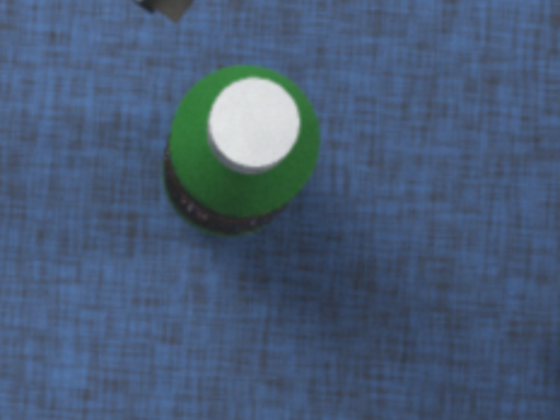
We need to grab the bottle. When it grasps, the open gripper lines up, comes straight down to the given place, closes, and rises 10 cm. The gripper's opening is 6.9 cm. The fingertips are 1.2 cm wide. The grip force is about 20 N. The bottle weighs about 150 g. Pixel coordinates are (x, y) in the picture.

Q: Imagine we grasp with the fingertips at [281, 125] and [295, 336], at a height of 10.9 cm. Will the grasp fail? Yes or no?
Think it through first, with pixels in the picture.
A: Way in: a finger hits the bottle at [296, 109].
Answer: Yes
